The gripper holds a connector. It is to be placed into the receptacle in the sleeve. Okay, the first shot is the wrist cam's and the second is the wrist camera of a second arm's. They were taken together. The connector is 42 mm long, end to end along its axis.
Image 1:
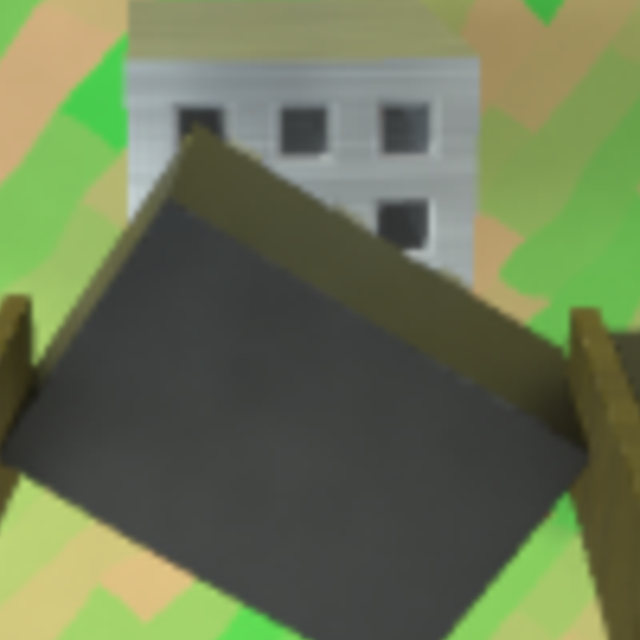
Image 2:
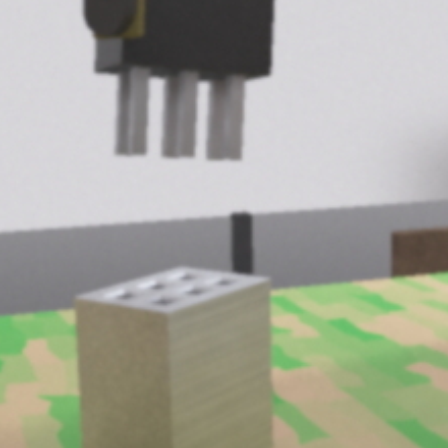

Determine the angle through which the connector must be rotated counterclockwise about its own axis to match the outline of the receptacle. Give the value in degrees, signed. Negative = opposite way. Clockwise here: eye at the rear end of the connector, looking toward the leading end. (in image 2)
32
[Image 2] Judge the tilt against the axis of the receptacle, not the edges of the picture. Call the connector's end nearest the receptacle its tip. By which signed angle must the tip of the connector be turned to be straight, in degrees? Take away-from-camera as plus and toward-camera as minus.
+6°
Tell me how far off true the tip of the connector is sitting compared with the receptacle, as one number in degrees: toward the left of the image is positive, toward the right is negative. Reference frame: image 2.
4°
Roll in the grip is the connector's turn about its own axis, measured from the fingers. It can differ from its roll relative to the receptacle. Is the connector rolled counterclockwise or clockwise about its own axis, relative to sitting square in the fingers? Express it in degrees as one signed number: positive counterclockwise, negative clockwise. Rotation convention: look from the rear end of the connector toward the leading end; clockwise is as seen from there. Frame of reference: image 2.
-32
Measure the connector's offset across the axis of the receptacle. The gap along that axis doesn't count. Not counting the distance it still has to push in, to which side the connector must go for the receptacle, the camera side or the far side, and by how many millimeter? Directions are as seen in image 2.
To the camera side, 2.4 mm.
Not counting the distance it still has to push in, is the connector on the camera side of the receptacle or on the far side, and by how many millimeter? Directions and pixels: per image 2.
On the far side, 2.4 mm.
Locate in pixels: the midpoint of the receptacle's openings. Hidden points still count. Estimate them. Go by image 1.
[303, 182]
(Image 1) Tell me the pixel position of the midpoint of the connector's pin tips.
[307, 274]
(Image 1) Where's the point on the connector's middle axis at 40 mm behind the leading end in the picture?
[292, 454]
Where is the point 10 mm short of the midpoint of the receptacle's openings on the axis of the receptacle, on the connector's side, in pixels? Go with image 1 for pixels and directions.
[312, 207]
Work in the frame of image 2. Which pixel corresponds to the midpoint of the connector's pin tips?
[177, 158]
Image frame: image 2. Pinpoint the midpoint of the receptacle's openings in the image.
[175, 287]
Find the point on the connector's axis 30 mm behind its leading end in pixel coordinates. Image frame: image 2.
[182, 33]
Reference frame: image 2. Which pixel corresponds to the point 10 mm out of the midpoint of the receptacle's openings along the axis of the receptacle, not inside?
[174, 247]
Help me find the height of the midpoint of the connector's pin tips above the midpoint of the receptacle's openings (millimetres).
31.7 mm
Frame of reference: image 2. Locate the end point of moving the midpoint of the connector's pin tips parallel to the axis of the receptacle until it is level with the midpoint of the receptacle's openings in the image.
[181, 285]
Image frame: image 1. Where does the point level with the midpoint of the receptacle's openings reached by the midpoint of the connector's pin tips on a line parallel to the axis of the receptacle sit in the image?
[279, 185]
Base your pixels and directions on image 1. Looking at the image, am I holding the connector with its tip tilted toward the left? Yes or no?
No
